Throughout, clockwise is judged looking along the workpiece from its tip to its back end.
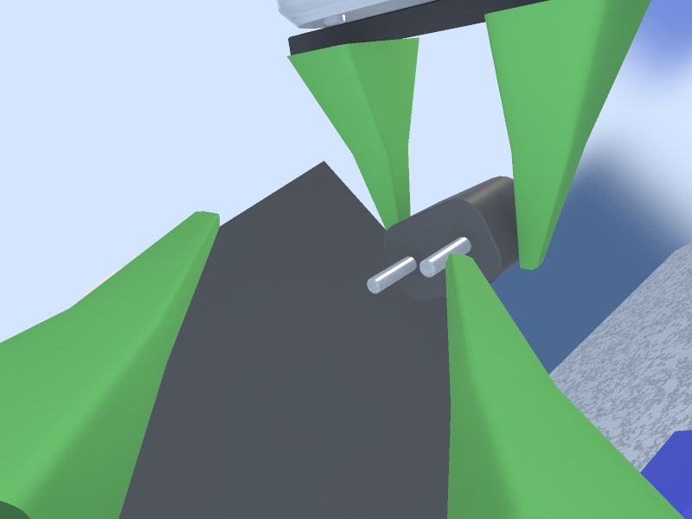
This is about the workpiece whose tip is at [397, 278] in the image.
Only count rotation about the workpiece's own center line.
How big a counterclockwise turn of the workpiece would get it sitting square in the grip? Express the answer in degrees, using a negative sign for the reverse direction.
-24.0
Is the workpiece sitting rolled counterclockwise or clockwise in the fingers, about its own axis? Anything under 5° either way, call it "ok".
Counterclockwise
